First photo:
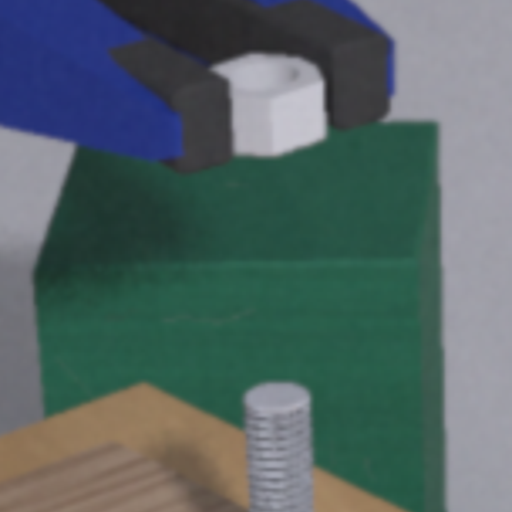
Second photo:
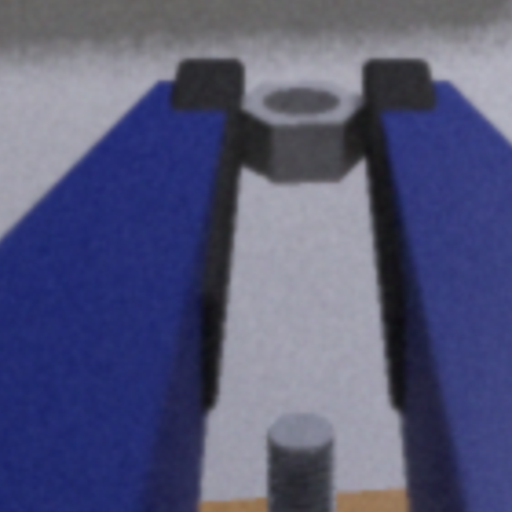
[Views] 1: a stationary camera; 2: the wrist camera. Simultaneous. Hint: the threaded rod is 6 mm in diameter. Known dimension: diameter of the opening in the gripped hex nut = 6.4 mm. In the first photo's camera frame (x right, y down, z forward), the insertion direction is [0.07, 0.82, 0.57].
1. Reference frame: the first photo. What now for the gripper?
It's lined up and straight, so guide it straight on.
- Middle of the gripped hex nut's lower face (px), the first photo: (264, 135)
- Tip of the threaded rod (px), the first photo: (276, 395)
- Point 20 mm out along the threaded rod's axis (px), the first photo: (266, 176)
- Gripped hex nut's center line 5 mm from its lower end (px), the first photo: (261, 77)
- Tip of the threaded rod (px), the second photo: (301, 430)
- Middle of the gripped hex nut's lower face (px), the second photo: (300, 161)
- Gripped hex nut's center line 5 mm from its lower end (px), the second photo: (301, 102)
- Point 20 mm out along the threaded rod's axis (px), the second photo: (301, 203)
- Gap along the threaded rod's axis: 23.6 mm
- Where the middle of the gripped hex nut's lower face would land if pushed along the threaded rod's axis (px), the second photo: (301, 430)
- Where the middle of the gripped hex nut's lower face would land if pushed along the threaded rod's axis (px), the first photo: (276, 395)
